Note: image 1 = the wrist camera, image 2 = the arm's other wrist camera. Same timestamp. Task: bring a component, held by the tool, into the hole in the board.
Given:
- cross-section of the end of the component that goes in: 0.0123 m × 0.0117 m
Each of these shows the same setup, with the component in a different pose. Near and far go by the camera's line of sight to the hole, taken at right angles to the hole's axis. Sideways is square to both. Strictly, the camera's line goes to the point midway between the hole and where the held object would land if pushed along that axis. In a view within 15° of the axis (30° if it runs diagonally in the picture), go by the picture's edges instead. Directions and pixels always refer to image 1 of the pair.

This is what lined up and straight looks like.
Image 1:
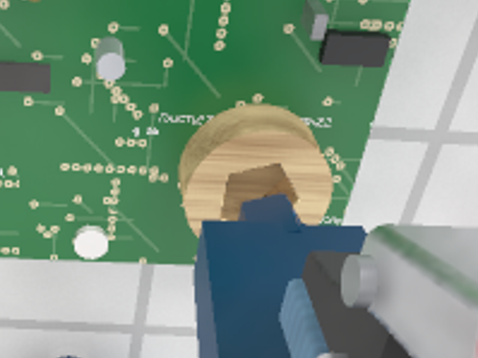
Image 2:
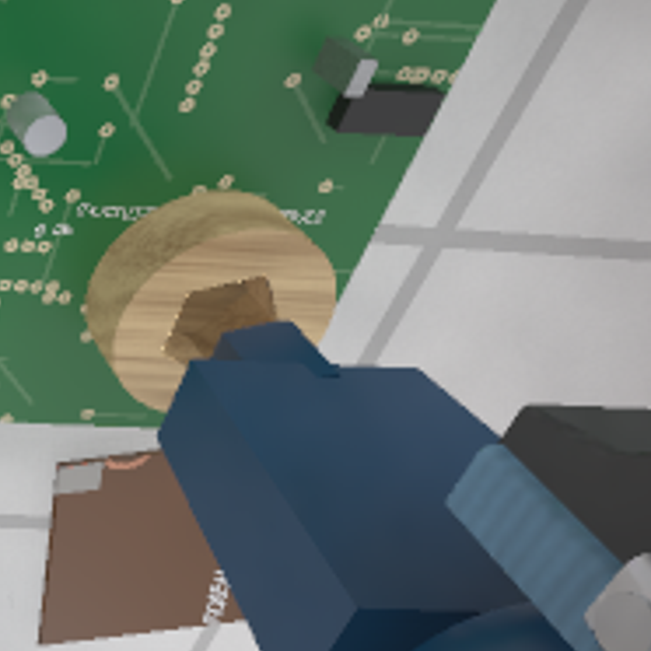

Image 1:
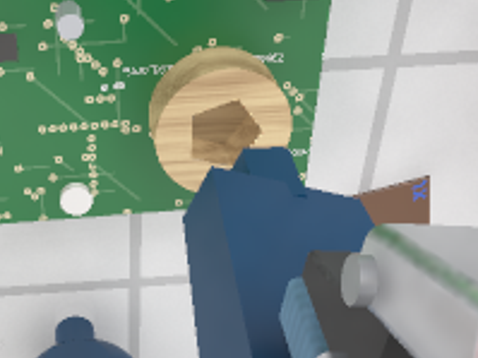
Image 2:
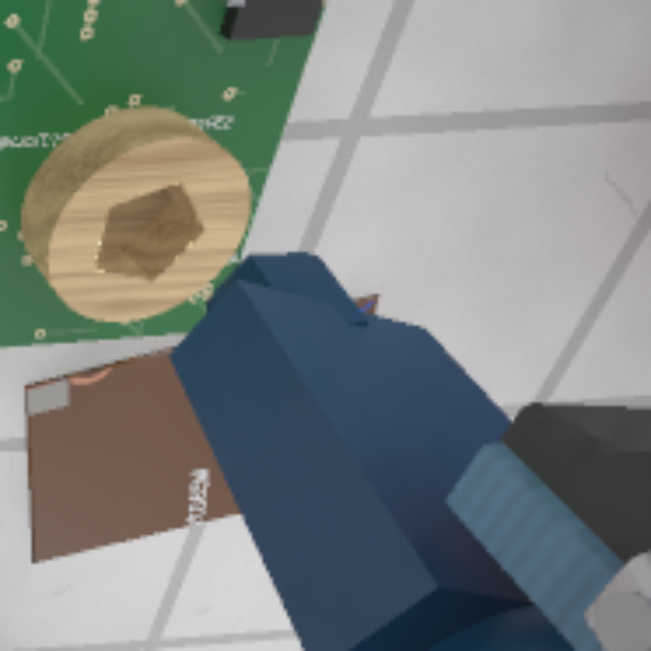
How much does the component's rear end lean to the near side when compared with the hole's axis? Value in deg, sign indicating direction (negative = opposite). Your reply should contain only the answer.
-9.4
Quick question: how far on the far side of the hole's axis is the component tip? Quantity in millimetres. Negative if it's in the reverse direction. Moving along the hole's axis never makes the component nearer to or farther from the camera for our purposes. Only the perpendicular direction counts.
-5
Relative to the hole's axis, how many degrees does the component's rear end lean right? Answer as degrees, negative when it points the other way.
-4.1
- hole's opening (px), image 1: (223,135)
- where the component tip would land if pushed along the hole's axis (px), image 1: (228,105)

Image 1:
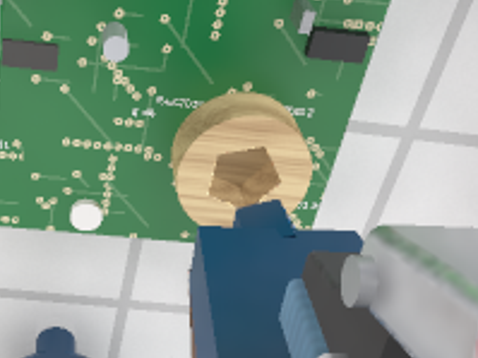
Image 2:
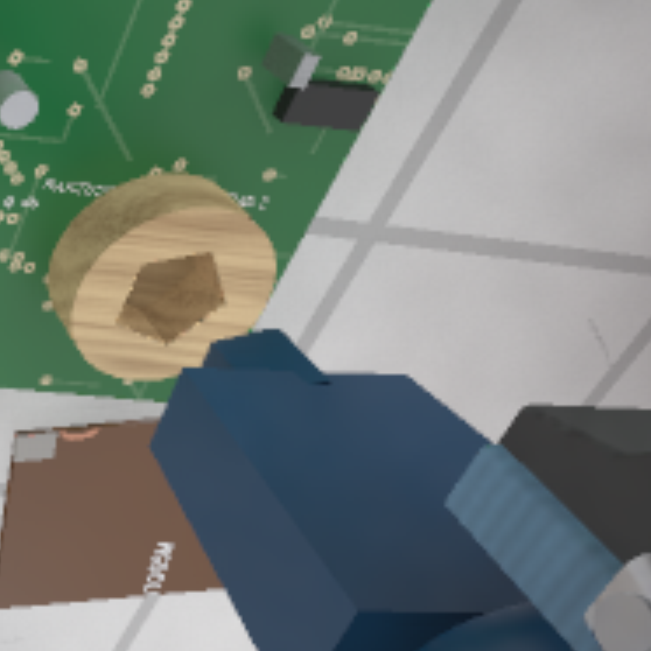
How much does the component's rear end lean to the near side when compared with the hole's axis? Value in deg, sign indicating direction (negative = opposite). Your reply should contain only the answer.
0.7
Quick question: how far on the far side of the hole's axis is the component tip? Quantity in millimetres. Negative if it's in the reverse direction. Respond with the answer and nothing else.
-3
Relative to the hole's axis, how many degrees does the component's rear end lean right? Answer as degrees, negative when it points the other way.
1.4
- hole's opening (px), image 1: (243,178)
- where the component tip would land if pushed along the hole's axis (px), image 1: (240,167)
